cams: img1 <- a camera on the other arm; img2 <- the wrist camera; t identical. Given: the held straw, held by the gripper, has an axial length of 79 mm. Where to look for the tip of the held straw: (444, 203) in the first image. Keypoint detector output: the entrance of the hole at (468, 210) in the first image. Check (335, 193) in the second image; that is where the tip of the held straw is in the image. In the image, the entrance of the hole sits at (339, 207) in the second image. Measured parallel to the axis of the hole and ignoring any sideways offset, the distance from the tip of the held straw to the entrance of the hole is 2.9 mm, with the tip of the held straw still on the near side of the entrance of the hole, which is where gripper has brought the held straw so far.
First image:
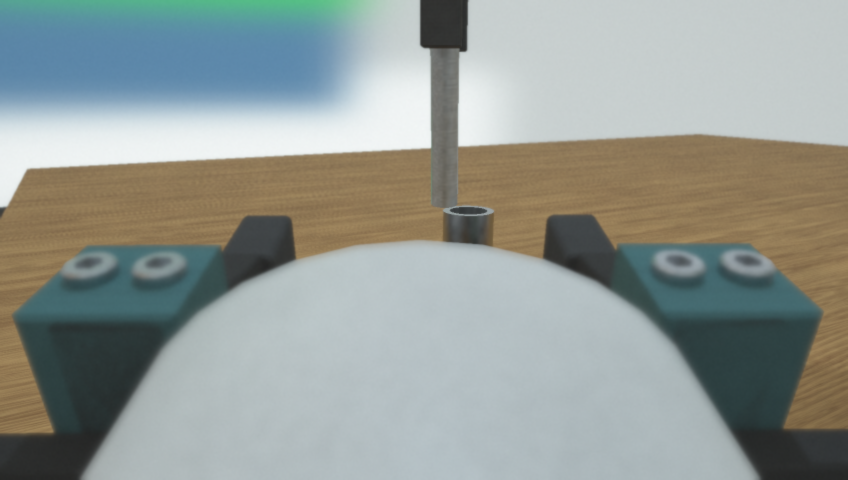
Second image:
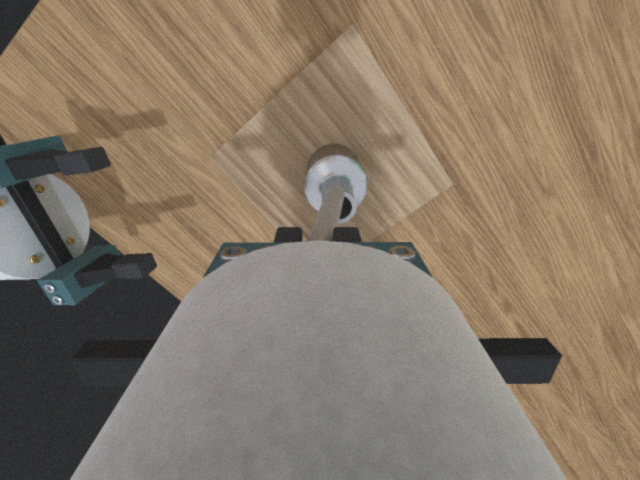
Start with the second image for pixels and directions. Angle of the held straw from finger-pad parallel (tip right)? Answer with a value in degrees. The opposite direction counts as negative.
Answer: 9

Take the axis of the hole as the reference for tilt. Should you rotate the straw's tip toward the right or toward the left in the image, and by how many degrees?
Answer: Toward the left, 8°

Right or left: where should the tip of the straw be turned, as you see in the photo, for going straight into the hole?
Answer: left

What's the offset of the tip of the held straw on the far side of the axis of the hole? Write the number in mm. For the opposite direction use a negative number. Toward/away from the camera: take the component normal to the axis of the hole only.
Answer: -9.4

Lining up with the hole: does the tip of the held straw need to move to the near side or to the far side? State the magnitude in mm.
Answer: 9.4 mm to the far side
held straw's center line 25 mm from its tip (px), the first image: (444, 138)
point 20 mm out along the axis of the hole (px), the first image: (469, 158)
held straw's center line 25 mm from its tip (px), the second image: (330, 211)
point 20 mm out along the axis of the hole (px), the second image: (341, 221)
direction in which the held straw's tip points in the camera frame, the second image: [0.14, -0.45, 0.88]
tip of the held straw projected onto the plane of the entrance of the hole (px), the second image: (335, 192)
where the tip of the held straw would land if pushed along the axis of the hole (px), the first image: (444, 211)

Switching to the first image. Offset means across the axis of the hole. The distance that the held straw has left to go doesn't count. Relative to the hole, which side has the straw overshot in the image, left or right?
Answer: Left
